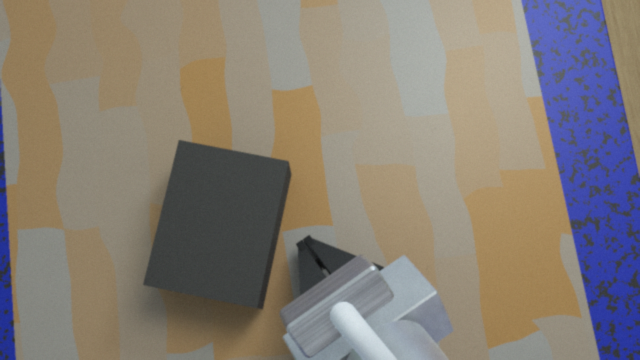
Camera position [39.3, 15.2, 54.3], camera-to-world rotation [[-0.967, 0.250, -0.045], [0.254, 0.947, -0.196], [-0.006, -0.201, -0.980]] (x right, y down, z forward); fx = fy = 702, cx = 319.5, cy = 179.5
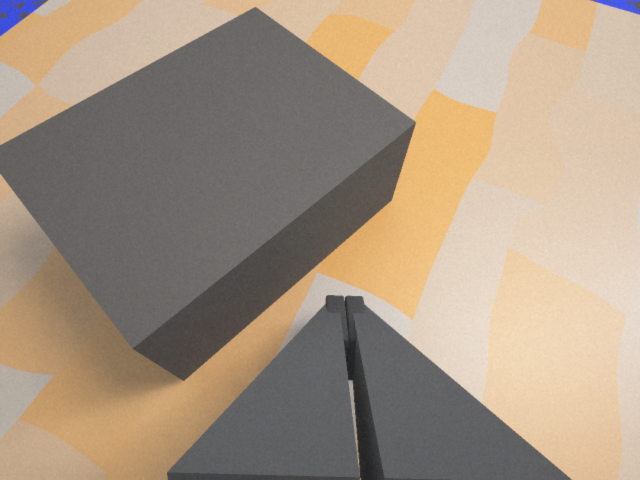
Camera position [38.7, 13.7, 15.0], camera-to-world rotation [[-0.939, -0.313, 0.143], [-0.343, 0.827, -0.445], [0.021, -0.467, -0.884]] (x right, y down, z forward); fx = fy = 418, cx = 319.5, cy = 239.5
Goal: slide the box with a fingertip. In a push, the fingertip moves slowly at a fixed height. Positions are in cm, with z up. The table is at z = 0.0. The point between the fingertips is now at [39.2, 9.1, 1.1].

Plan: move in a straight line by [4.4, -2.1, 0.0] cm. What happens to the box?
It slides along with almost no turn.

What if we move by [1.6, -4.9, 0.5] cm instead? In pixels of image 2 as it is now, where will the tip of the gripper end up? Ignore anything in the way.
[346, 182]
